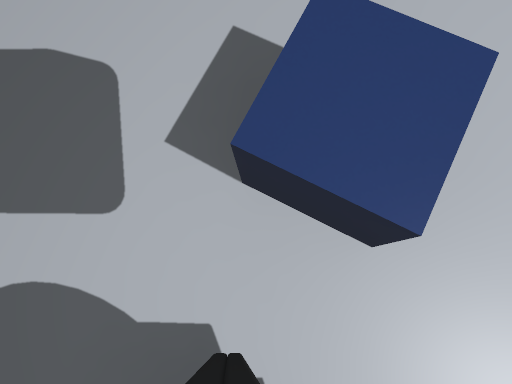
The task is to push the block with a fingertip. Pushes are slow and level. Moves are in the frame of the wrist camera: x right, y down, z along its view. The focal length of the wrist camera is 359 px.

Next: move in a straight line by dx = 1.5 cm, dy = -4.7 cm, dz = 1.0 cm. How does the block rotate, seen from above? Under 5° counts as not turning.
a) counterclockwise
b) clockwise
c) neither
b

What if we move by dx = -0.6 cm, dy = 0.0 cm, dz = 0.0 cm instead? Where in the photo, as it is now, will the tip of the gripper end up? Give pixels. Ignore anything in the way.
[201, 366]

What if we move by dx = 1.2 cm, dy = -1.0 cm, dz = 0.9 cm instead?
[275, 311]
